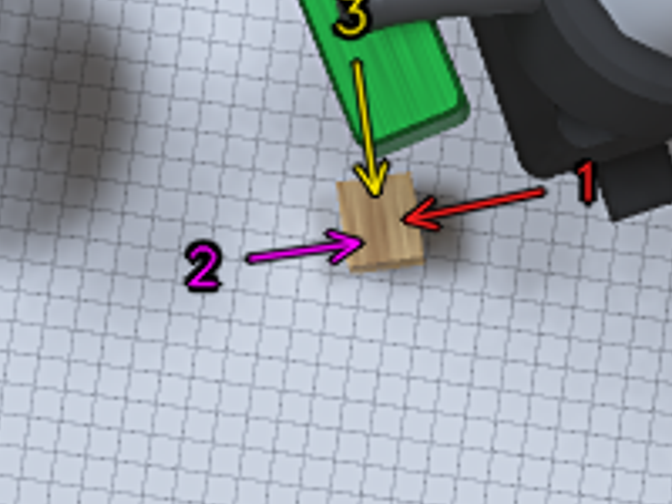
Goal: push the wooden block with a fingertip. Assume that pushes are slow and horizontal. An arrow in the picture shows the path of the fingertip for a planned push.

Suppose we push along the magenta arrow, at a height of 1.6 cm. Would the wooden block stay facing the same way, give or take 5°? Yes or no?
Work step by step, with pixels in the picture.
The push goes from (250, 258) to (358, 243).
In the picture, it goes mostly right.
The center of mass is at (380, 223).
The push's line passes below the center of mass.
Pushing right, below the center of mass, turns it counterclockwise.
Answer: No
